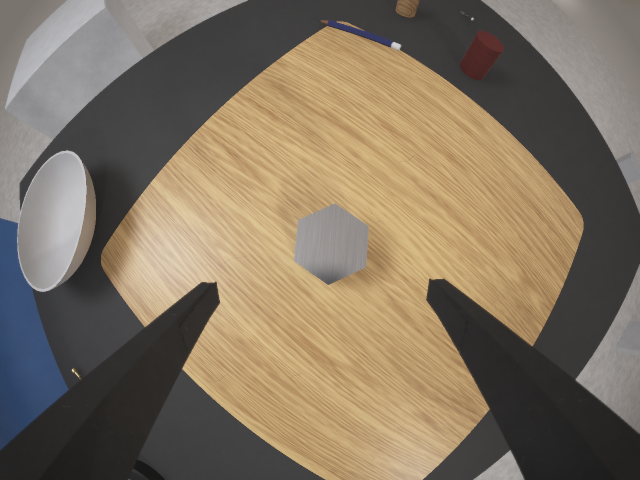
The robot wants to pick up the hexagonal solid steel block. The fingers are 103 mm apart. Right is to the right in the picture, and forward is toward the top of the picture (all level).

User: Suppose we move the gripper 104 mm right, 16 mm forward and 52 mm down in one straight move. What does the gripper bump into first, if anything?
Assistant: Nothing
